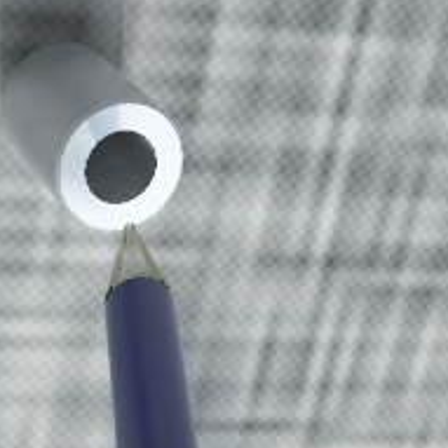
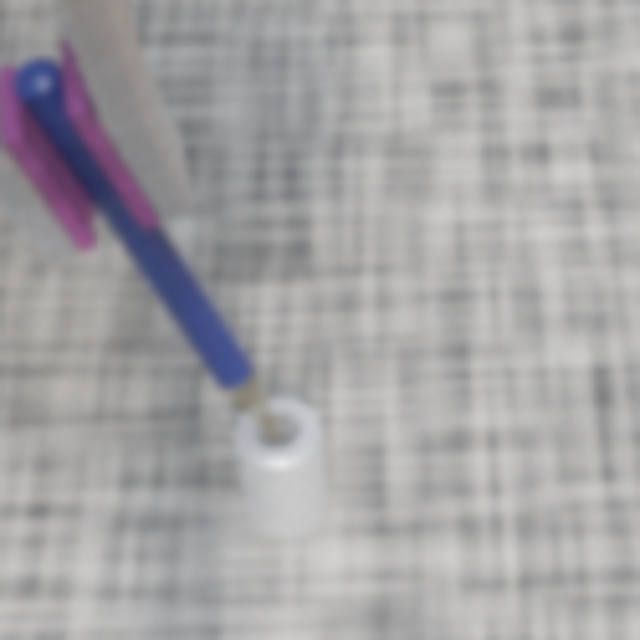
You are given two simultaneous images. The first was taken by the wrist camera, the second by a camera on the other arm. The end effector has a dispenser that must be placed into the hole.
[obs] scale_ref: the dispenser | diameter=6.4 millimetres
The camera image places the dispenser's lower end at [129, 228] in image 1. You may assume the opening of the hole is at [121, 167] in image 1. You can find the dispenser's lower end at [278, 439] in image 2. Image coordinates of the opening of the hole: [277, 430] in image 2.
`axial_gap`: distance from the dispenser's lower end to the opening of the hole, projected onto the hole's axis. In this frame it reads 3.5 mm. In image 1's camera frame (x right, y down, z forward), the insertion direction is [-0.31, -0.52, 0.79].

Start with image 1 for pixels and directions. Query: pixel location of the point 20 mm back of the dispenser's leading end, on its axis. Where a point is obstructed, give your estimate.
[140, 319]
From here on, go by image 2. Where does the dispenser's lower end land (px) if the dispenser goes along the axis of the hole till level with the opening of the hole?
[280, 454]
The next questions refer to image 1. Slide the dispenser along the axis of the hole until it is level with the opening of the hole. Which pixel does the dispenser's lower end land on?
[117, 215]
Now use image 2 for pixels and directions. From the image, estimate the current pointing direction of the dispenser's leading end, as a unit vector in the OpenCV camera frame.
[0.33, 0.52, 0.78]
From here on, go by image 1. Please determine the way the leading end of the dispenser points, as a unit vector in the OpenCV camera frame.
[-0.01, -0.56, 0.83]
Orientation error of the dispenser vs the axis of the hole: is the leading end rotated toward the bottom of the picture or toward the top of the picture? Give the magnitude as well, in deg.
Up, 0.9°
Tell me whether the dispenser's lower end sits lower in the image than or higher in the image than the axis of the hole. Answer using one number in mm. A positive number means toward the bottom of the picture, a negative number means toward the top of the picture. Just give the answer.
5
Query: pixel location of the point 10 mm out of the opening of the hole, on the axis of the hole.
[157, 204]
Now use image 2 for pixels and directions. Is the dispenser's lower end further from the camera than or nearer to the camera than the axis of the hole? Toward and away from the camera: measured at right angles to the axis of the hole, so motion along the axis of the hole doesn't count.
Nearer
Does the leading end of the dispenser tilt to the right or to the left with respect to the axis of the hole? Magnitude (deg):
Right, 17.5°
